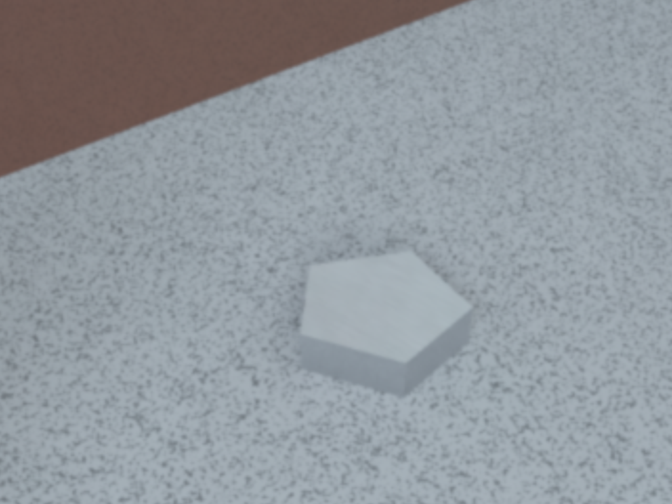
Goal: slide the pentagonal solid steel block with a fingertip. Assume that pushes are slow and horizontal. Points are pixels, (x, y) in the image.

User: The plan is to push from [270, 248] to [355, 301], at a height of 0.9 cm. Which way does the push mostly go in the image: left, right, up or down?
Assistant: right

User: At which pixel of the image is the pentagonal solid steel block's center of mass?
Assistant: [379, 319]

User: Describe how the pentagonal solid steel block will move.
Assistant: It slides along with almost no turn.
